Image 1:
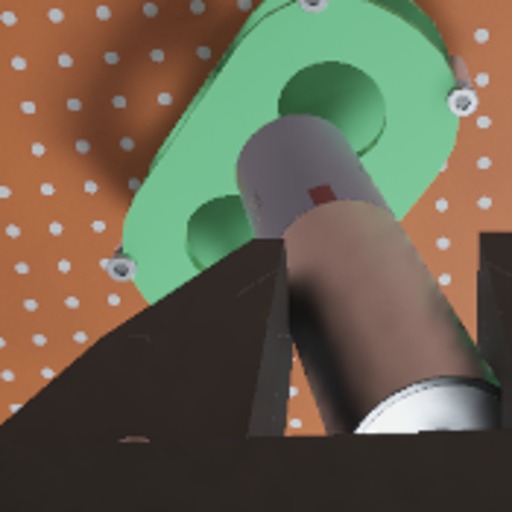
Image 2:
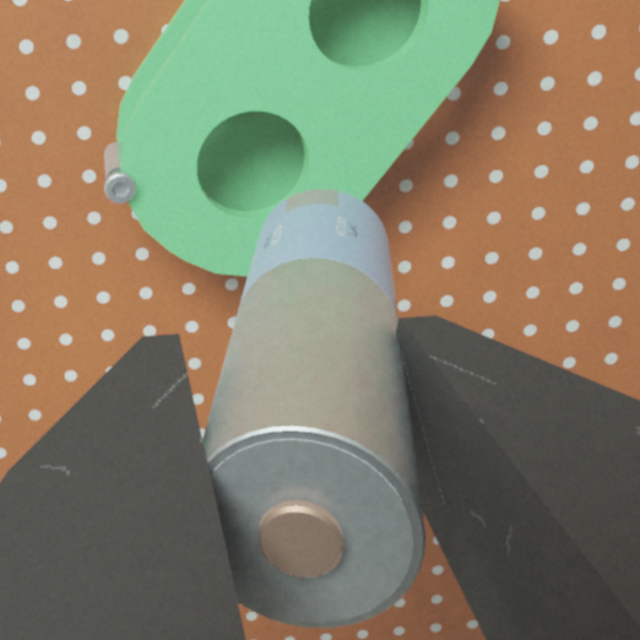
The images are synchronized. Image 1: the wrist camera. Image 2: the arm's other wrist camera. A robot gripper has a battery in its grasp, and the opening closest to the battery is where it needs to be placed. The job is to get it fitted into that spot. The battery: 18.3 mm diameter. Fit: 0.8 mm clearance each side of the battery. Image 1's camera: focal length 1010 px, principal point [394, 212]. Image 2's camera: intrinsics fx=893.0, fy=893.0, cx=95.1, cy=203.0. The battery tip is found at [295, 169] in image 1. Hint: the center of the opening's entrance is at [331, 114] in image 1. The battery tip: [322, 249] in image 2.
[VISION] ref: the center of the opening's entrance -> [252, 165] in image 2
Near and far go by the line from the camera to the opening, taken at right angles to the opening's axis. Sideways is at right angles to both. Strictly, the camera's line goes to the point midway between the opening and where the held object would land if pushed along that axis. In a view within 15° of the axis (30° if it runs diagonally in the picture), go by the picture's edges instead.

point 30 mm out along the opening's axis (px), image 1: [325, 180]
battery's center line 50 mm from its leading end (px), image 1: [389, 362]
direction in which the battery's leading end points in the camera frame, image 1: [-0.29, -0.47, 0.84]
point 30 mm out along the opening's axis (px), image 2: [288, 229]
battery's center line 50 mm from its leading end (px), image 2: [308, 431]
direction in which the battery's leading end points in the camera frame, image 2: [0.26, -0.29, 0.92]
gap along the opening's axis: 31.7 mm
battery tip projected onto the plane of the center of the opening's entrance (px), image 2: [278, 178]
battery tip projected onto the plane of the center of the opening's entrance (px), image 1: [306, 100]

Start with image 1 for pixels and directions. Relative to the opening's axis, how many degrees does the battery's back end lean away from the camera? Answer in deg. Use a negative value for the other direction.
1

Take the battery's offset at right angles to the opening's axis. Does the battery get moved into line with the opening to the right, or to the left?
right

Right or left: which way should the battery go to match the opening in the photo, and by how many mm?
Right, 4.9 mm

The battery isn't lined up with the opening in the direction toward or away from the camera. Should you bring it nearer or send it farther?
Farther
